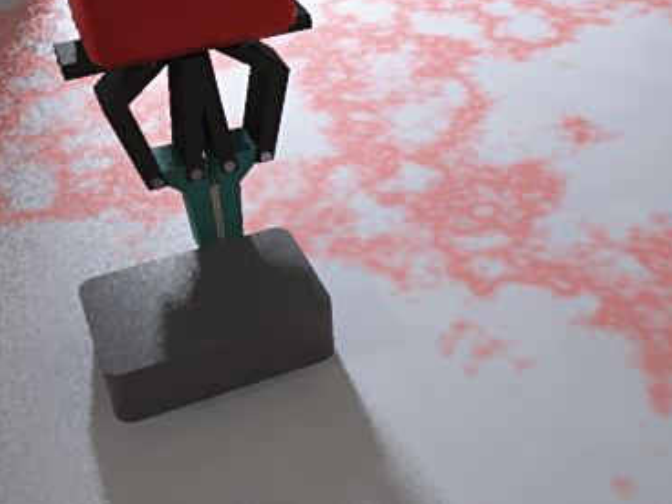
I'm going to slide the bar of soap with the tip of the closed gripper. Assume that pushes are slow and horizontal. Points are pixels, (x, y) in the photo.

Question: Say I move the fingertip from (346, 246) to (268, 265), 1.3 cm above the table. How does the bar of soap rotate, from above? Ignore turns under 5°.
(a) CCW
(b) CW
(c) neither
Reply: a
